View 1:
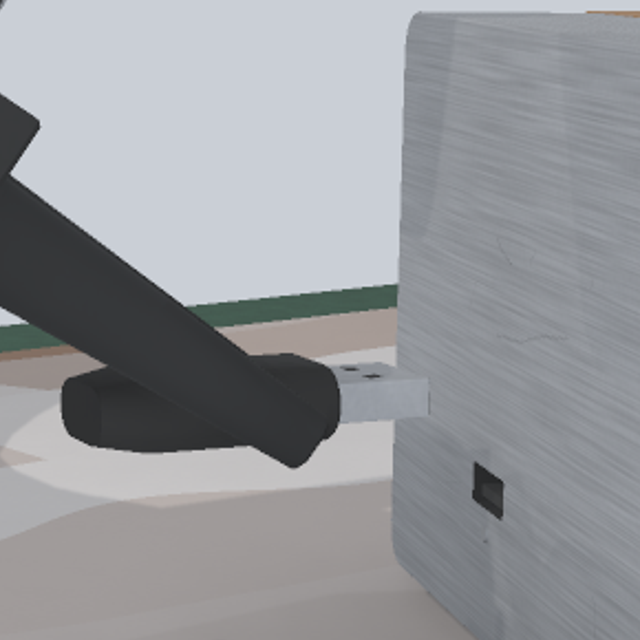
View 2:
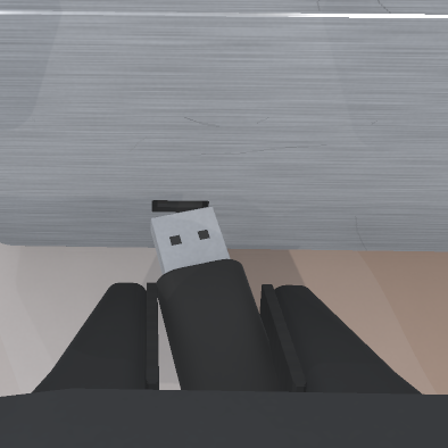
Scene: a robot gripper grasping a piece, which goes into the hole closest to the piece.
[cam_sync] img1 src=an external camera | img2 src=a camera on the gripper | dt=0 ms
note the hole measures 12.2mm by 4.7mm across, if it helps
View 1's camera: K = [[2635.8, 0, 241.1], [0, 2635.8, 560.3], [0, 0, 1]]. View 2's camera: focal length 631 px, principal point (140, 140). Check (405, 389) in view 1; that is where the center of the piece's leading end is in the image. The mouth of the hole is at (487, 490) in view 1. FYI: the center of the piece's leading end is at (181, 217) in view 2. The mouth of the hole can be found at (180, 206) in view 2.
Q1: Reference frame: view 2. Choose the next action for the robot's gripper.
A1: Tilt the piece's rear end 13° left, pivoting on its leading end. Shift the piece 12 mm away from the camera. Then slide it straight in.
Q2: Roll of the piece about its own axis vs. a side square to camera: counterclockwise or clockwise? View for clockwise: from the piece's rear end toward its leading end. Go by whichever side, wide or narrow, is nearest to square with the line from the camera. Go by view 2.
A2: Clockwise
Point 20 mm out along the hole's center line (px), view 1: (320, 495)
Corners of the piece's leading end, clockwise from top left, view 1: (381, 361), (431, 378), (429, 417), (380, 399)
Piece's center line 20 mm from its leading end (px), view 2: (210, 316)
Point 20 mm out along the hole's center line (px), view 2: (182, 293)
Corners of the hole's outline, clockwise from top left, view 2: (151, 200), (209, 200), (207, 212), (151, 212)
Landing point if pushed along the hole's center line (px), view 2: (180, 173)
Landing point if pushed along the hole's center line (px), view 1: (490, 387)
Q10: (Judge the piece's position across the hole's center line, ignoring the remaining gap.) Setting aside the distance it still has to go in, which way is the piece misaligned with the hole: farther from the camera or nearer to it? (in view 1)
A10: Nearer
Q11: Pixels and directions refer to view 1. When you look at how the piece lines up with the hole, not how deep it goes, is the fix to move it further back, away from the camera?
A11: Yes
